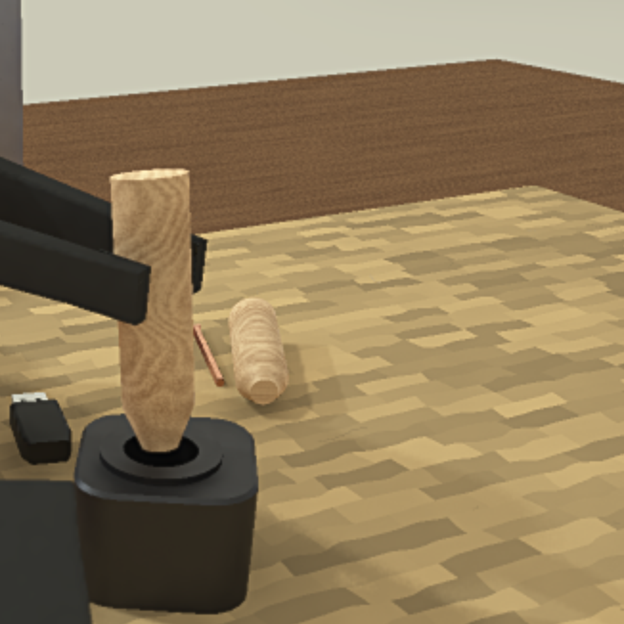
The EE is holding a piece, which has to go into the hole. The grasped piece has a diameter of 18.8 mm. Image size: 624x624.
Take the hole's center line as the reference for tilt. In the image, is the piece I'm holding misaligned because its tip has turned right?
Yes

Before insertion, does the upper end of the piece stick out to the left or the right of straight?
left

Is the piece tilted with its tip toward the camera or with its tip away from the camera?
It's tilted 7° with its tip toward the camera.
